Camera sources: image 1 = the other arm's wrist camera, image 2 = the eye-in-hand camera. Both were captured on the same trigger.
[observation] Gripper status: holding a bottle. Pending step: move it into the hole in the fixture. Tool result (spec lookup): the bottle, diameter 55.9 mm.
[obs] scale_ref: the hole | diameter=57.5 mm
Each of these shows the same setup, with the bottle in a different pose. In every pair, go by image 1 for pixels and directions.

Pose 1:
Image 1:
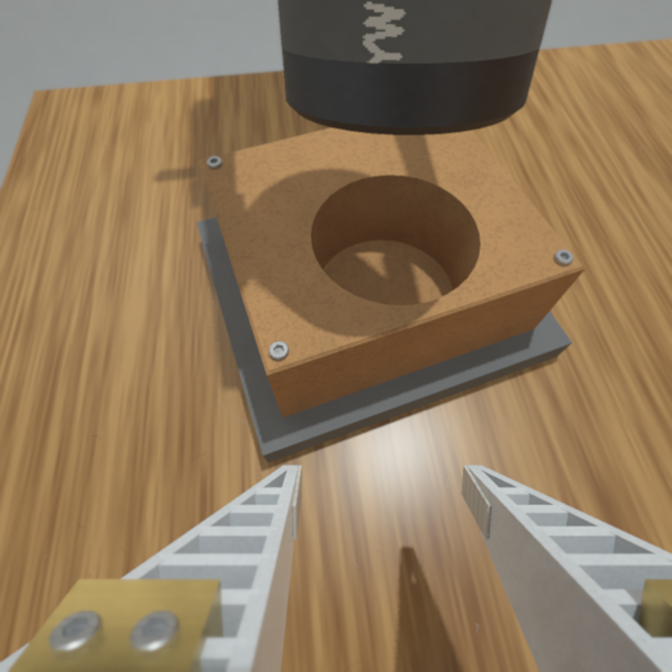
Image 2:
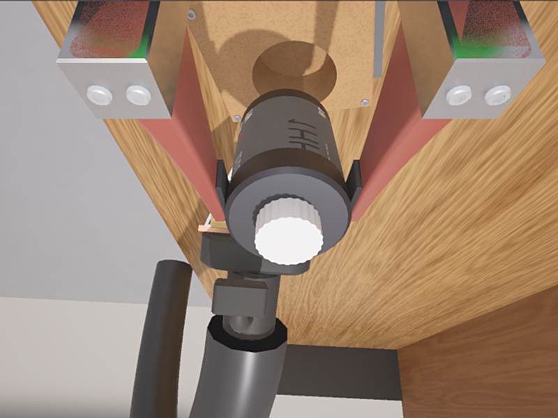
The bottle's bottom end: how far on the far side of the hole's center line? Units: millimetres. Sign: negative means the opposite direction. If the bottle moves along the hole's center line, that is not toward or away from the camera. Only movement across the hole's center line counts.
-1
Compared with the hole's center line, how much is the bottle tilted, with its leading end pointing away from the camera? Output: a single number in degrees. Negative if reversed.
-20
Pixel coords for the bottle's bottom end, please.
(401, 103)
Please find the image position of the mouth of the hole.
(394, 234)

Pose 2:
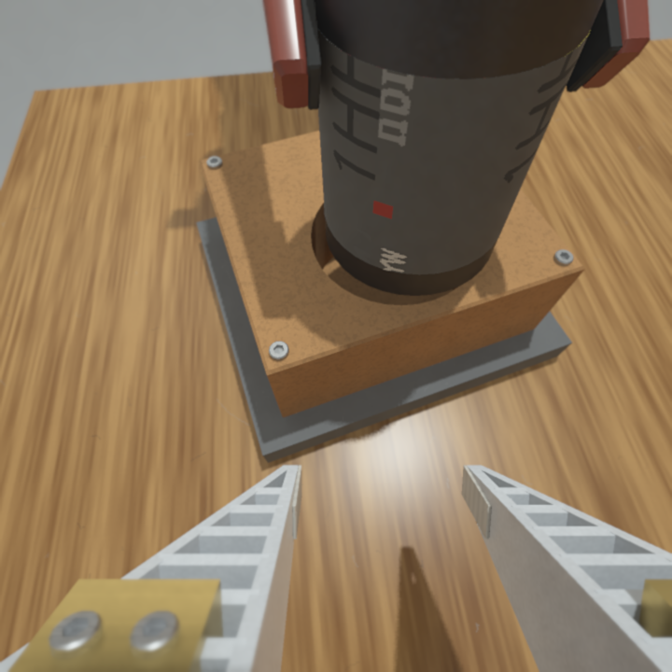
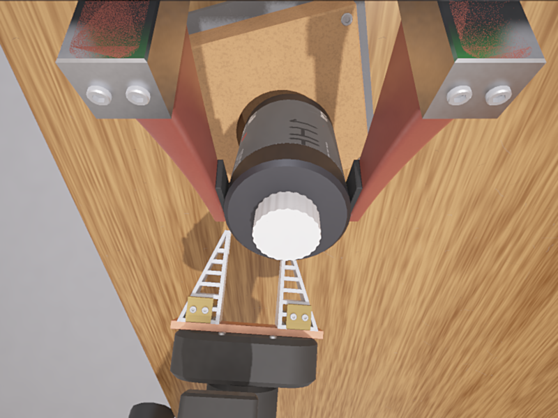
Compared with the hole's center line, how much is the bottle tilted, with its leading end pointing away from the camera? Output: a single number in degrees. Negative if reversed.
-2
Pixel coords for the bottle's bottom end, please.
(408, 231)
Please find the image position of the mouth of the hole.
(394, 234)

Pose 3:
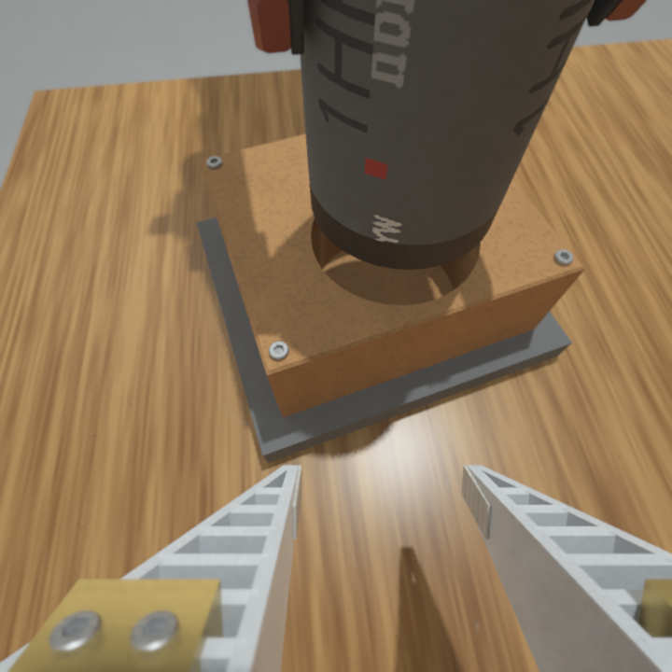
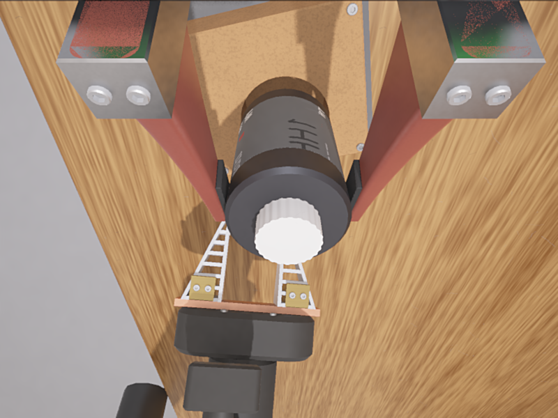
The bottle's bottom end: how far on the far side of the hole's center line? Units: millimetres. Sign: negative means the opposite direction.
0
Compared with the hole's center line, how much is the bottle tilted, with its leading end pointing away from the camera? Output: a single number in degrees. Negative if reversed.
0
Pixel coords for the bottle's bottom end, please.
(400, 201)
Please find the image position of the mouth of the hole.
(394, 234)

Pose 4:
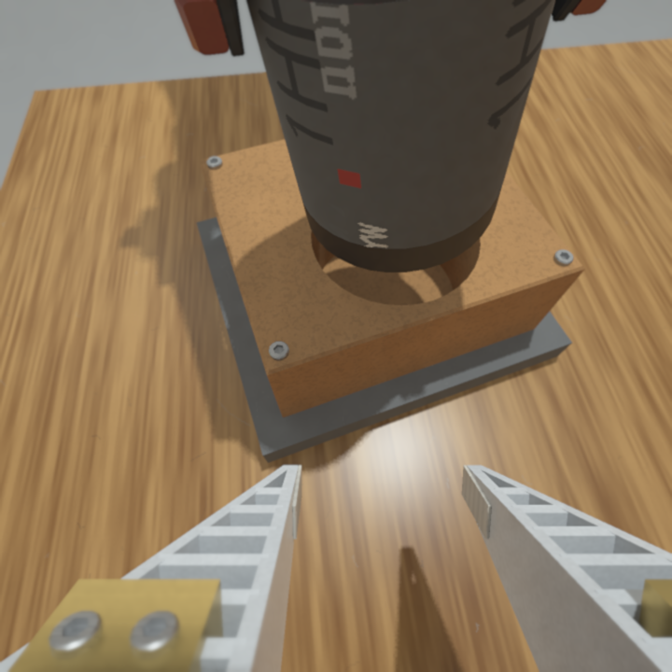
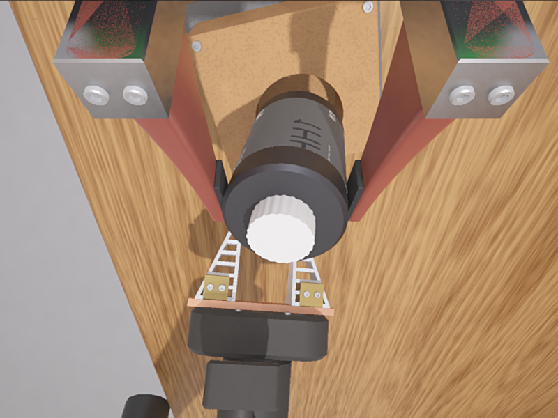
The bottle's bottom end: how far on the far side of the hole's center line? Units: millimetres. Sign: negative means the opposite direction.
-3
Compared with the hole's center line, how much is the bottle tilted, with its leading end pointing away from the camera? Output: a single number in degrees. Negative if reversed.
+3
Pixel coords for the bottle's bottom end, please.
(398, 199)
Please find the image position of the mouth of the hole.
(394, 234)

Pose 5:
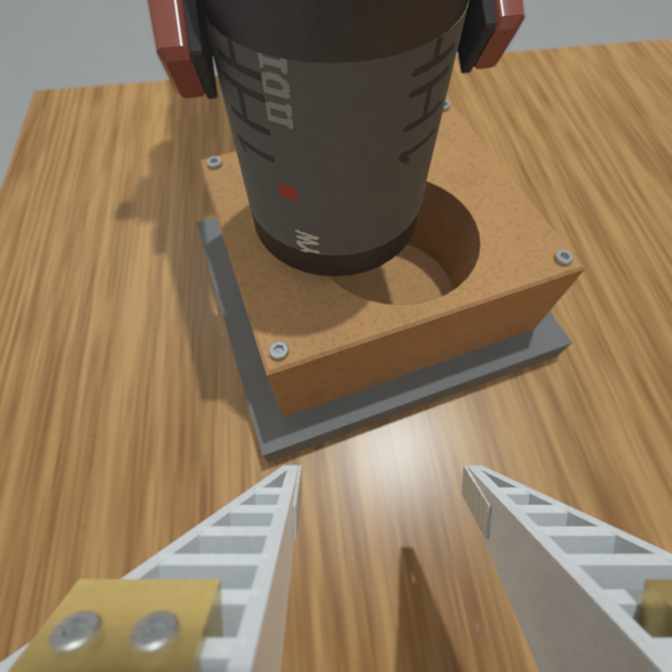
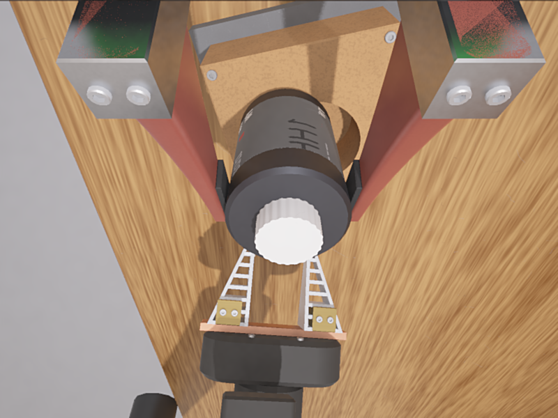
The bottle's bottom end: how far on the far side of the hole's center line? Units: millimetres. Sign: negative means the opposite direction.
+5
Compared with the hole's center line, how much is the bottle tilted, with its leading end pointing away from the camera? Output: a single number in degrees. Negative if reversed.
0
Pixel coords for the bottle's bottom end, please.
(335, 214)
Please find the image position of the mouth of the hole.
(394, 234)
